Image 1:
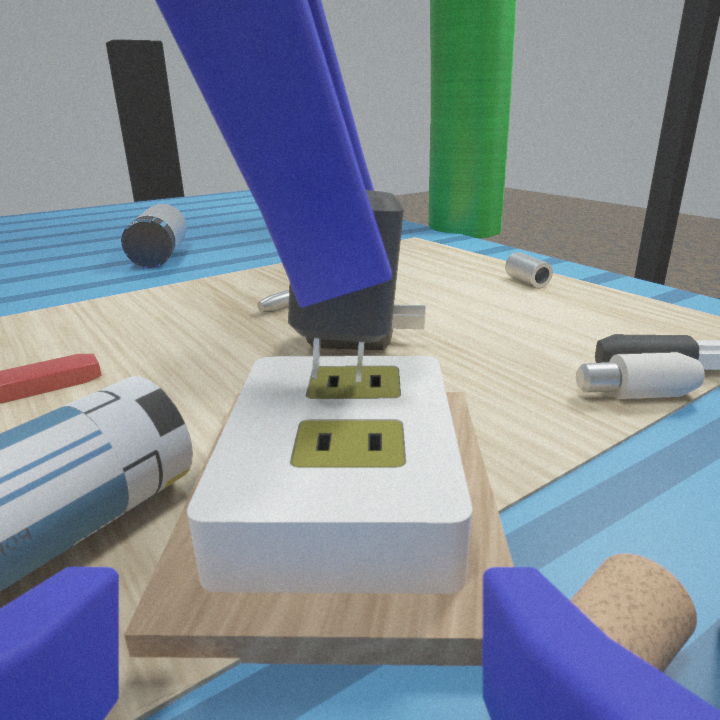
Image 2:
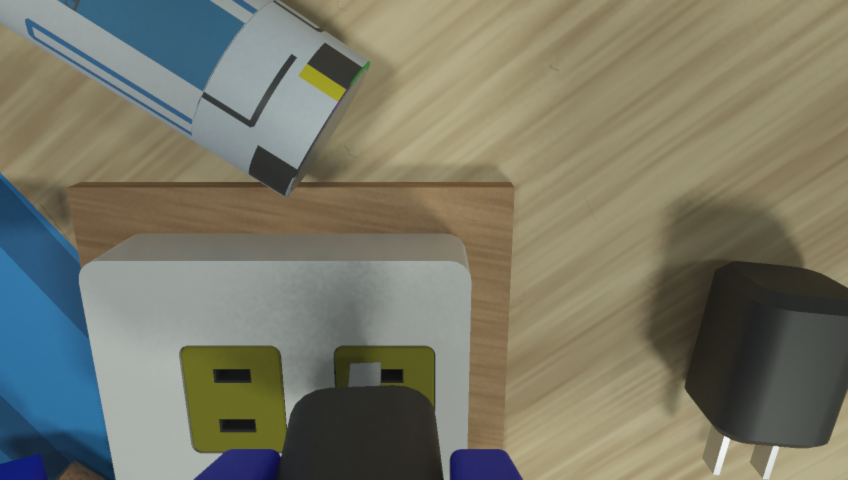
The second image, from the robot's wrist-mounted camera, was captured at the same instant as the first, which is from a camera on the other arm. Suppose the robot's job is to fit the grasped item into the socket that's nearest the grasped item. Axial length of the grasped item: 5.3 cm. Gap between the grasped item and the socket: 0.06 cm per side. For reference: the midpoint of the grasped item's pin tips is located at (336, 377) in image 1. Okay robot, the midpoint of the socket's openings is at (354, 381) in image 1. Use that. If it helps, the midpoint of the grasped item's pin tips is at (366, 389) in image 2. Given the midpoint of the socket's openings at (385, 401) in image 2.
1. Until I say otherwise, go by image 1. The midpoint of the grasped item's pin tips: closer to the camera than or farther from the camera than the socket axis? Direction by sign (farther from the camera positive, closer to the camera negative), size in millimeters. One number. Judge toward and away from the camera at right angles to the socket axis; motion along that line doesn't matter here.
-3

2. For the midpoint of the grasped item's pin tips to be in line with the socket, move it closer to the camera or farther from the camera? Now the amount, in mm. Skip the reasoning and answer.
farther, 3 mm

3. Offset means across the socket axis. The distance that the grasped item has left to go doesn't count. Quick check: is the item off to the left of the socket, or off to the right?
It's off to the left.

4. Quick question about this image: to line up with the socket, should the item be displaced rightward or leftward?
It should be displaced rightward.

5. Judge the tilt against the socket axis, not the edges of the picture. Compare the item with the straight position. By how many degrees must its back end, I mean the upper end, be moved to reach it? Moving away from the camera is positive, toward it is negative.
-3.6°

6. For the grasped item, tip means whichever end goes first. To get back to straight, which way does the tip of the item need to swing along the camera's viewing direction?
Away from the camera

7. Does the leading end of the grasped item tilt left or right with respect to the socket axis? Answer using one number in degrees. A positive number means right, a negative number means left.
-5.8
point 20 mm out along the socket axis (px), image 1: (352, 319)
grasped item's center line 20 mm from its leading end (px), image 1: (341, 311)
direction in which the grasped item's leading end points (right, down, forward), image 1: [-0.08, 0.93, 0.35]
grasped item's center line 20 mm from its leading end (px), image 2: (364, 457)
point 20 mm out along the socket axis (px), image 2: (378, 460)
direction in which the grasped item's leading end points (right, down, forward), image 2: [-0.07, -0.39, 0.92]
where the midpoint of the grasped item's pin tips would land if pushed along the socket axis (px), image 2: (368, 381)
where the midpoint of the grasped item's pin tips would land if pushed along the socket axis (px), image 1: (337, 387)

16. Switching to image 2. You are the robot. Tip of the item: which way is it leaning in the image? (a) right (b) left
b
